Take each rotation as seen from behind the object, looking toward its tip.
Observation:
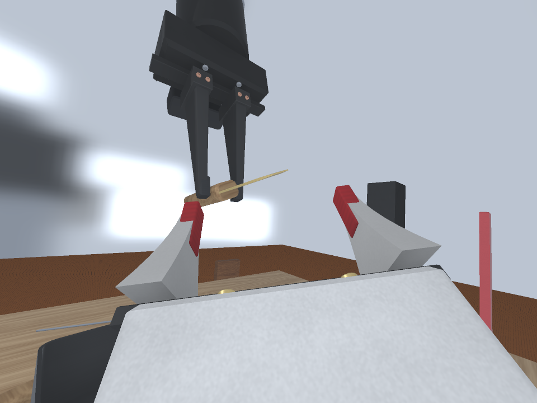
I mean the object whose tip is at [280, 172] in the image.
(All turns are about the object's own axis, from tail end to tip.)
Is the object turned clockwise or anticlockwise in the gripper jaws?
Clockwise

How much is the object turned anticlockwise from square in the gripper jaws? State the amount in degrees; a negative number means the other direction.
-22.7
